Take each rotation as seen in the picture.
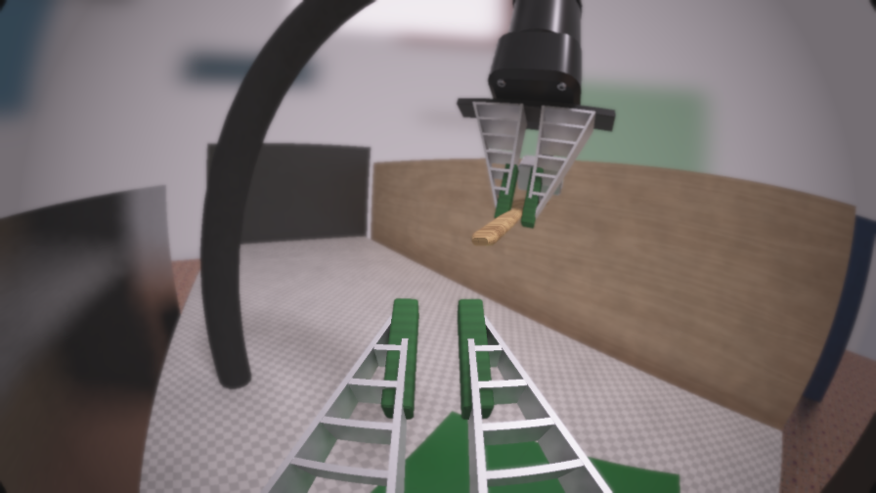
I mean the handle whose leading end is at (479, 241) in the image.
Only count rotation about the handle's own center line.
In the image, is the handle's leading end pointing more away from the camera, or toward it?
Toward
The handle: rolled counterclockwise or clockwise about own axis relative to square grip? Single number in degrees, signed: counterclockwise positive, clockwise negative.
+11
